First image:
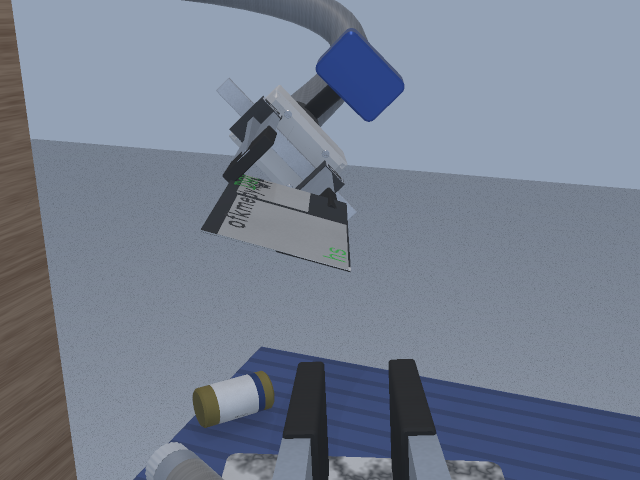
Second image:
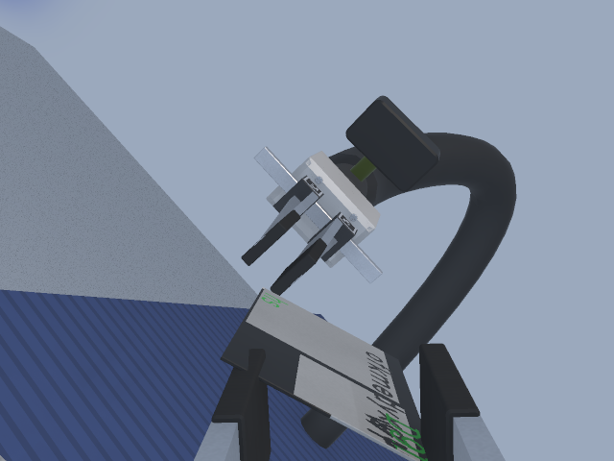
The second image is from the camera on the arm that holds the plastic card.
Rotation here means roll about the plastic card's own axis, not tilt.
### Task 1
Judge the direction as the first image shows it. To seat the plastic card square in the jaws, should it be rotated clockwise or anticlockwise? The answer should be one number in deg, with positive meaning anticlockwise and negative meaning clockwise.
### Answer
-31

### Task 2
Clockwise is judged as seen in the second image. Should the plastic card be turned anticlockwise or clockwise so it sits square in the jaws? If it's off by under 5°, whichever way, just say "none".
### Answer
anticlockwise

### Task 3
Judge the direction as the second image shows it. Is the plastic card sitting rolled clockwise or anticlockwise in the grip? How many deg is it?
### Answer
clockwise, 31°
